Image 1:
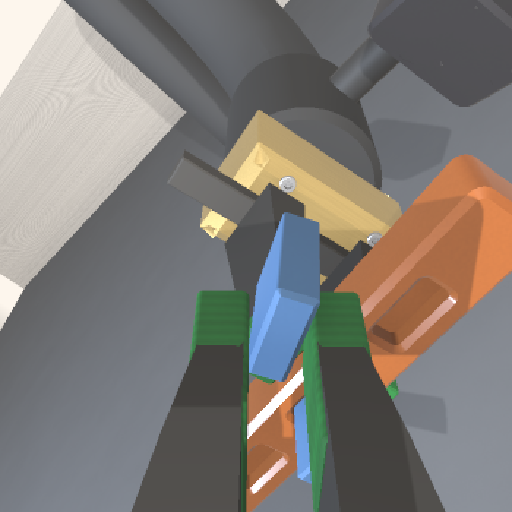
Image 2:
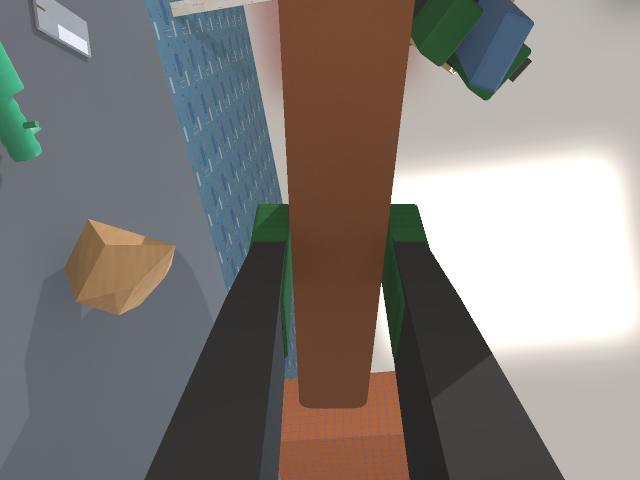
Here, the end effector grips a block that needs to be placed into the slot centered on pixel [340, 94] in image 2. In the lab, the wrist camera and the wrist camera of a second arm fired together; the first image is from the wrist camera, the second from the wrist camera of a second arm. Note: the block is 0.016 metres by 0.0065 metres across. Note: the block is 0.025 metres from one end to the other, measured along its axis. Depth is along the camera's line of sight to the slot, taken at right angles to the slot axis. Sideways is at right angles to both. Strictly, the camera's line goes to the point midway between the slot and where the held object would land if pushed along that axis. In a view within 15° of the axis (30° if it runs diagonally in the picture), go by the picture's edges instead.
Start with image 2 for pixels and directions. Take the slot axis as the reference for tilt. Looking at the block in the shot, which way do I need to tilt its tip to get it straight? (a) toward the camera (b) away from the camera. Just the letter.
b

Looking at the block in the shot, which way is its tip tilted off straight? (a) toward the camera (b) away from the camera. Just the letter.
a

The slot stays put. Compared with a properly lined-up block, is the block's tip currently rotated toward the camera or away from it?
The tip is rotated 2.7° toward the camera.

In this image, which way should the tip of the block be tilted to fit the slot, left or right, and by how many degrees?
Right, 4.0 degrees

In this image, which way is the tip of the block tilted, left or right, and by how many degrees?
Left, 4.0 degrees

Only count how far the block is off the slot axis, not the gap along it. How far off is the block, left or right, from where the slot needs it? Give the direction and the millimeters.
31.5 mm right
